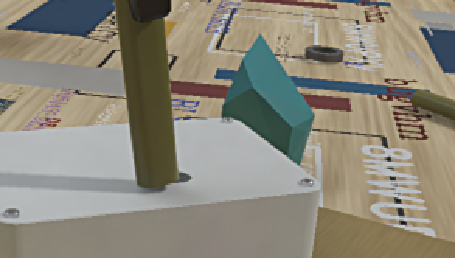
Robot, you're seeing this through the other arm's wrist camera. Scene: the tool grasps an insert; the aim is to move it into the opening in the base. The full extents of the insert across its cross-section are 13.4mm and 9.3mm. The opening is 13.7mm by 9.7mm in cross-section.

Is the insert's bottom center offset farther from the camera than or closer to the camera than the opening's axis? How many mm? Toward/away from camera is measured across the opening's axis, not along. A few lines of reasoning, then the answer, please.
Bottom at (157, 180), opening at (170, 177)
Gap along the axis ≈ 2.6 mm
Pushed straight in, it lands at (157, 188)
Its miss has a component of 11.2 px closer to the camera
Scale that way ≈ 1.22 px/mm
Offset = 11.2 / 1.22 = 9.2 mm
=> Closer, 9.2 mm

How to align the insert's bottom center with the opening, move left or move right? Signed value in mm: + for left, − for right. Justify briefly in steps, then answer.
Bottom at (157, 180), opening at (170, 177)
Gap along the axis ≈ 2.6 mm
Pushed straight in, it lands at (157, 188)
Its miss has a component of 12.9 px left
Scale that way ≈ 3.2 px/mm
Offset = 12.9 / 3.2 = 4.0 mm
=> -4.0

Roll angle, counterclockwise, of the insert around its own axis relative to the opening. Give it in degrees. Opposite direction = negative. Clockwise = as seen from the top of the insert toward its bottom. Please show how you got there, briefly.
Across its bottom, its midline runs from (137, 184) to (177, 176)
Matched to the opening, that would run from (137, 184) to (177, 175)
So it's rolled about 1° clockwise
=> -1

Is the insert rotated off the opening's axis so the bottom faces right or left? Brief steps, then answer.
Bottom at (157, 180)
30 mm back along its center line: (147, 84)
If it were straight, that would be at (160, 83)
The difference has a component of 13.1 px left
At about 3.48 px/mm, that's 13.1 / 3.48 = 3.8 mm
Its top leans asin(3.8 / 30) = 7° that way, so its bottom points right
=> Right

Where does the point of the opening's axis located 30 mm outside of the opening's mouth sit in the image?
(174, 84)
